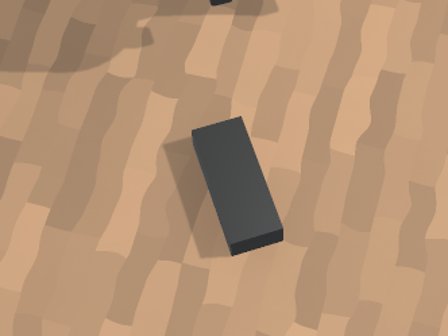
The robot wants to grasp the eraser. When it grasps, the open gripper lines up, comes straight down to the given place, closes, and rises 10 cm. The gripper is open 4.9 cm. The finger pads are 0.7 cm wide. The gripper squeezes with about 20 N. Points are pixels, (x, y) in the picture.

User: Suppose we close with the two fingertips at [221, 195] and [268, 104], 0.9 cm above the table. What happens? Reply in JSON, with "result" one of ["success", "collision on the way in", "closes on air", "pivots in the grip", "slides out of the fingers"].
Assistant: {"result": "collision on the way in"}
